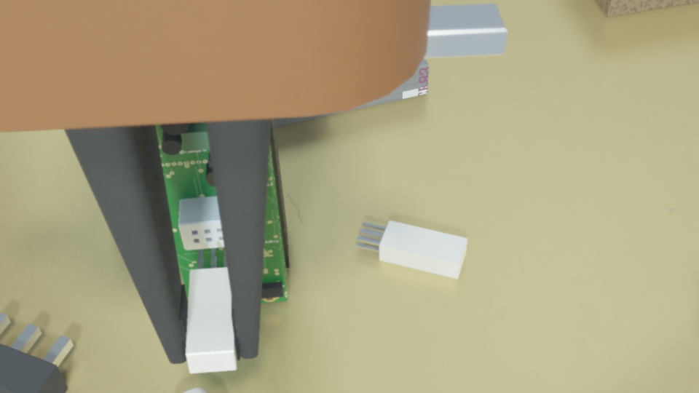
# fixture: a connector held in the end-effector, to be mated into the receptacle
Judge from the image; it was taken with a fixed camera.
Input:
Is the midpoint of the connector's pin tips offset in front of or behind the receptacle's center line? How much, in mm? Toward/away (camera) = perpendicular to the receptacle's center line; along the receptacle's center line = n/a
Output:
0 mm
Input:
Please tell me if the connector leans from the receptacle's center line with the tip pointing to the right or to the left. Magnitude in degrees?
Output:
0°
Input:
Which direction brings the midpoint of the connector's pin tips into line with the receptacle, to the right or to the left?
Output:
Left
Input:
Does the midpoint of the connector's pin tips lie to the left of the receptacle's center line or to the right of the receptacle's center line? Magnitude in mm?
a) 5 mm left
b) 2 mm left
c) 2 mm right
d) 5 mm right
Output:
c
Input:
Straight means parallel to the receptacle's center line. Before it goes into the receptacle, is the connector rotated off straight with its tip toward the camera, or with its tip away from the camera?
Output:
It's rotated with its tip away from the camera.
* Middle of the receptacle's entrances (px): (208,235)
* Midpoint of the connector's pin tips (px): (214,253)
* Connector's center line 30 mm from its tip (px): (212,342)
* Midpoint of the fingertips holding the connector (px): (214,344)
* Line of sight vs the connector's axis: 47°
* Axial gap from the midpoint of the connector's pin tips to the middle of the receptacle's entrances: 6 mm
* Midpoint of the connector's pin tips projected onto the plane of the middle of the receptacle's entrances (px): (214,236)
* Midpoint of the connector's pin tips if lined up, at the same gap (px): (207,253)
